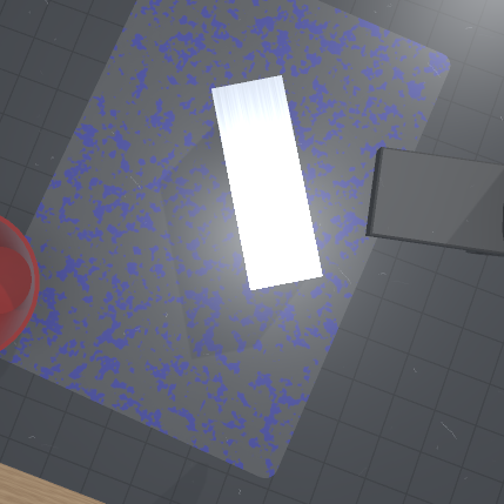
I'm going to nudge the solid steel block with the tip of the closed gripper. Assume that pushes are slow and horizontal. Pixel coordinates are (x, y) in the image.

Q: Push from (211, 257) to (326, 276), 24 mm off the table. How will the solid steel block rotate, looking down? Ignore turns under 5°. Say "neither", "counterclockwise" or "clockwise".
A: counterclockwise
